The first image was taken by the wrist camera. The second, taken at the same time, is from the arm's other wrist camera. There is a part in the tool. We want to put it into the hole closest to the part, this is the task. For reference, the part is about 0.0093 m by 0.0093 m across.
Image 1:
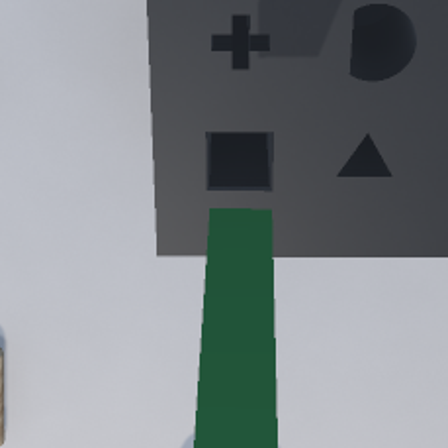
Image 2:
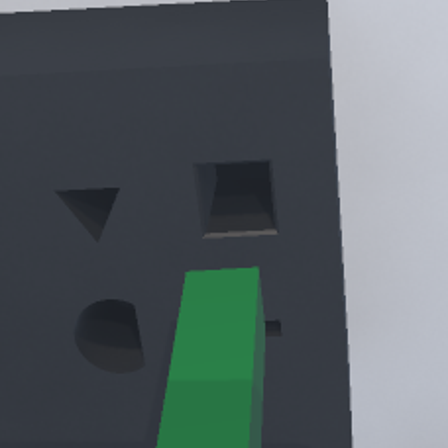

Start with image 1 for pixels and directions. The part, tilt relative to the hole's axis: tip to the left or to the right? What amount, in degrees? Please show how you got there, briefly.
Tip at (240, 235)
30 mm back along its center line: (238, 357)
If it were straight, that would be at (242, 361)
The difference has a component of 4.1 px to the left
At about 7.75 px/mm, that's 4.1 / 7.75 = 0.5 mm
Its back end leans asin(0.5 / 30) = 1° that way, so its tip points to the right
Answer: 1 degree right

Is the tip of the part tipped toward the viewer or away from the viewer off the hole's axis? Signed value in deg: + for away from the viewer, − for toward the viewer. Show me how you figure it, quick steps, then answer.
Tip at (240, 235)
30 mm back along its center line: (238, 357)
If it were straight, that would be at (242, 361)
The difference has a component of 4.2 px toward the viewer
At about 6.07 px/mm, that's 4.2 / 6.07 = 0.7 mm
Its back end leans asin(0.7 / 30) = 1° that way, so its tip points away from the viewer
Answer: 1

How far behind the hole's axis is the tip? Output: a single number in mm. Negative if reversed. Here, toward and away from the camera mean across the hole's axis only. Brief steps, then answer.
Image 1: tip at (240, 235), hole at (239, 161)
Image 2: tip at (226, 301), hole at (236, 199)
Let g be the gap along the axis, d the offset away from image 1's camera, and s the offset to the right in image 1
s ≈ 0.0 mm
In image 1 it looks 11.0 mm out along the axis: 0.49 g + 0.87 d = 11.0
In image 2 it looks 13.1 mm out along the axis: 0.37 g - 0.89 d + 0.26 s = 13.1
Solving: g = 28.0 mm, d = -3.1 mm
Answer: -3.1

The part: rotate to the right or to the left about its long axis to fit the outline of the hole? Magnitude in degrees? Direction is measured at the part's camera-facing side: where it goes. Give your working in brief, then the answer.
Across its tip, its midline runs from (209, 235) to (271, 235)
Matched to the hole, that would run from (209, 235) to (271, 235)
So it's rolled about 0°
Answer: 0 degrees
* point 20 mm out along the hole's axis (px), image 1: (240, 223)
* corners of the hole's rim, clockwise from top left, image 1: (208, 134), (271, 134), (269, 188), (209, 188)
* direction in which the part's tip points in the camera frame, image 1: [0.02, -0.55, 0.83]
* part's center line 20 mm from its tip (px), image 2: (218, 381)
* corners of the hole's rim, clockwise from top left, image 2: (196, 166), (268, 162), (275, 231), (205, 234)
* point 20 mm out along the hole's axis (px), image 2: (227, 254)
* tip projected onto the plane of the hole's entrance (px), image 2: (239, 218)
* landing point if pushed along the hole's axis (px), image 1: (239, 146)
